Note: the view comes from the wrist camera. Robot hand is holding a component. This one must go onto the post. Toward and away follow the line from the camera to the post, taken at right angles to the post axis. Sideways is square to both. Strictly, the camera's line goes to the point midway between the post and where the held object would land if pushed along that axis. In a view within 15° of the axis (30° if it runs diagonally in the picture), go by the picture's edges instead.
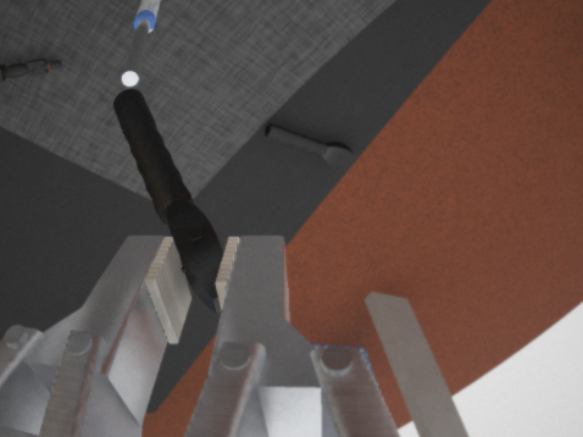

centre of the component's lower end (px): (128, 101)
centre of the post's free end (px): (130, 78)
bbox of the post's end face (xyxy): [121, 71, 138, 86]
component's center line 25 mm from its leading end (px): (149, 150)
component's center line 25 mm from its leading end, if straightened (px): (120, 145)
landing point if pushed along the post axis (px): (133, 77)
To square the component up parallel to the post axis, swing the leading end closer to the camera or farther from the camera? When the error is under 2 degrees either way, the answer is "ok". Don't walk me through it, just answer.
farther
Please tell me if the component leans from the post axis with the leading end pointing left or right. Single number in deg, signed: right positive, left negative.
-20
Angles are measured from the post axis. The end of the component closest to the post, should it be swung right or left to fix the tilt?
It should be swung right.
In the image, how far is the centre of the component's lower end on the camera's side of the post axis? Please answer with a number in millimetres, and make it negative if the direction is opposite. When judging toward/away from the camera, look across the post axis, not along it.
1
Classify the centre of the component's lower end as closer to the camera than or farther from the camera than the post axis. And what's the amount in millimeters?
1 mm closer
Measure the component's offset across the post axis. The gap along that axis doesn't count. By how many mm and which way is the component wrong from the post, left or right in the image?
1 mm right
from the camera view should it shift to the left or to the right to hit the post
to the left
